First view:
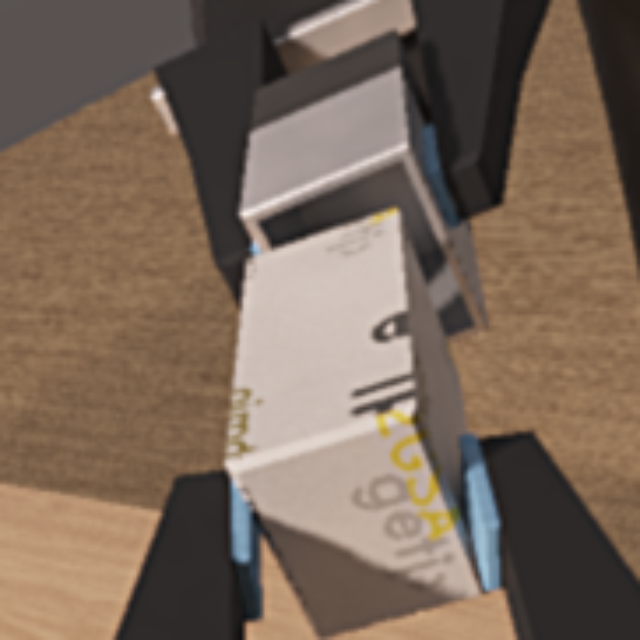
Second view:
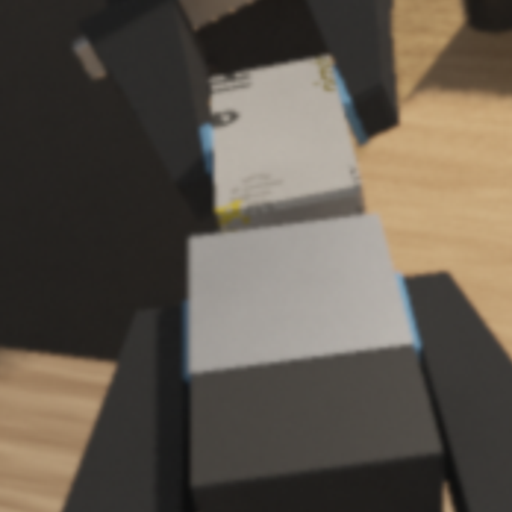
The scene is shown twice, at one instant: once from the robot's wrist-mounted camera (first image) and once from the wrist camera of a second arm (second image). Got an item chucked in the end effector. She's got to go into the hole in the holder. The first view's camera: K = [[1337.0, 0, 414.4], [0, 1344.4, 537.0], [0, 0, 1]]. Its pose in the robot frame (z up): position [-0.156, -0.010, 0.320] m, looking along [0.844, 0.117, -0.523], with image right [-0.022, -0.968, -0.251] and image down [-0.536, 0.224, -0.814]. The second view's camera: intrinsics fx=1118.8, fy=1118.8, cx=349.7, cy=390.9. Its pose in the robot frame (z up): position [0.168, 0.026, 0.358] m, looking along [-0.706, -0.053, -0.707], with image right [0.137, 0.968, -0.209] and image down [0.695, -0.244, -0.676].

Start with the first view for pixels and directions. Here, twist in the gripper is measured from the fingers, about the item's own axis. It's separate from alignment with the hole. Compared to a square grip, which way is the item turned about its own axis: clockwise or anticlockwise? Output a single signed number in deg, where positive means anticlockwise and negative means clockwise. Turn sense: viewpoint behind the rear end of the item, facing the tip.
14
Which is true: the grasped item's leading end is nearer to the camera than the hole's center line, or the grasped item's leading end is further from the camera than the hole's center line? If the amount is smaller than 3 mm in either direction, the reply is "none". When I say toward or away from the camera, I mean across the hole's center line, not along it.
none
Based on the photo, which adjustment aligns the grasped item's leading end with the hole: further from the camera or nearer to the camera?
nearer
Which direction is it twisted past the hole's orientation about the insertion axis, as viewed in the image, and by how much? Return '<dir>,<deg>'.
clockwise,4
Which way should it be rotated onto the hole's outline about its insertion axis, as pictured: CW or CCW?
CCW
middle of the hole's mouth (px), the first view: (369, 275)
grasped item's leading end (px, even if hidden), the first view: (357, 316)
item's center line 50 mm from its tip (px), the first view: (363, 524)
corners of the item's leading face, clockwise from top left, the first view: (257, 259), (393, 213), (451, 369), (324, 409)
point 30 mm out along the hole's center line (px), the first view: (374, 378)
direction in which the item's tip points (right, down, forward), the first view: [-0.05, -0.62, 0.79]
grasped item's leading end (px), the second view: (306, 279)
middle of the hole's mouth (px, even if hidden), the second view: (297, 319)
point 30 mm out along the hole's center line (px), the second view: (283, 220)
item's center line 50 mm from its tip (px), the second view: (284, 140)
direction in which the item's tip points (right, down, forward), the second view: [0.11, 0.62, -0.78]
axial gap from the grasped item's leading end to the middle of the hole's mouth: 10.8 mm
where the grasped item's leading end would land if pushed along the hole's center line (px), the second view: (312, 318)
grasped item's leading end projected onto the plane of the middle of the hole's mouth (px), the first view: (356, 282)
